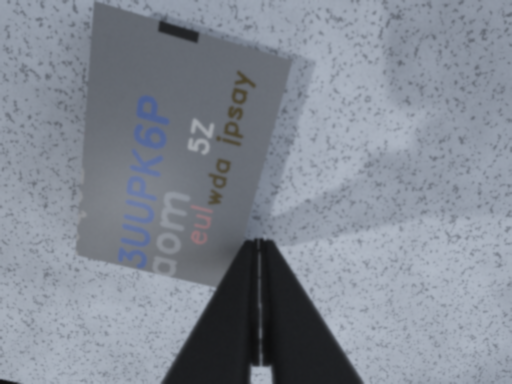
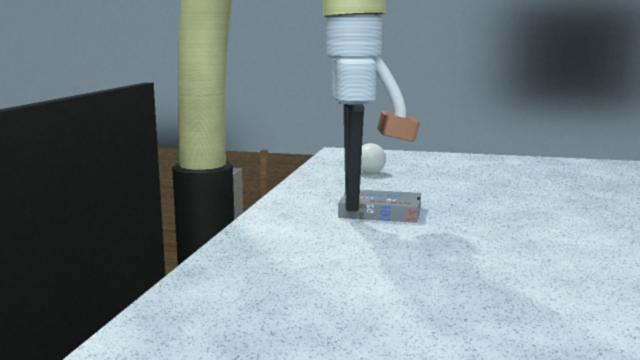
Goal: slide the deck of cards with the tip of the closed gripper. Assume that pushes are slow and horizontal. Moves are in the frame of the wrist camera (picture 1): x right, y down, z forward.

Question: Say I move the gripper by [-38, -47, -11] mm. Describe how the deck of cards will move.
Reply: It slides along with almost no turn.
